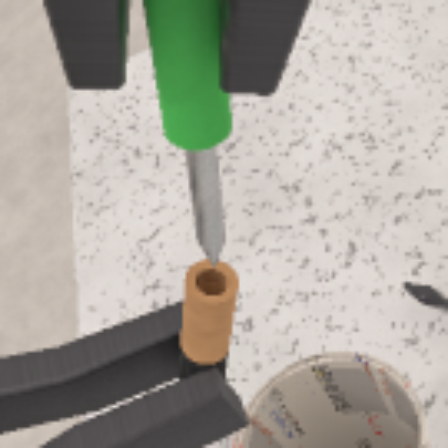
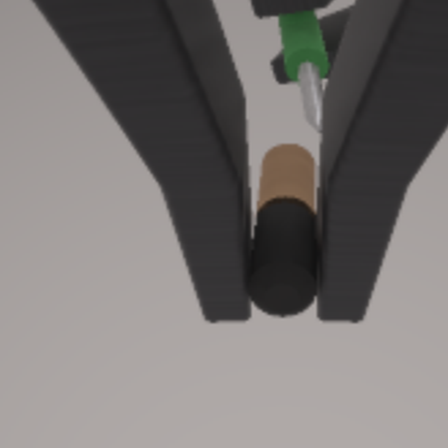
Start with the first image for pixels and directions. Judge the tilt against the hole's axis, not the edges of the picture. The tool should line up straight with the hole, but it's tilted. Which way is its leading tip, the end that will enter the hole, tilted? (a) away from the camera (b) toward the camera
b
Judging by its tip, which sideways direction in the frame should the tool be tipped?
Left
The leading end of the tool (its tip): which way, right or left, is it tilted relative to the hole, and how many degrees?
Right, 8°
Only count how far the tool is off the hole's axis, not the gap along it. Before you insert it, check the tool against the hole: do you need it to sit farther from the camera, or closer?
Farther
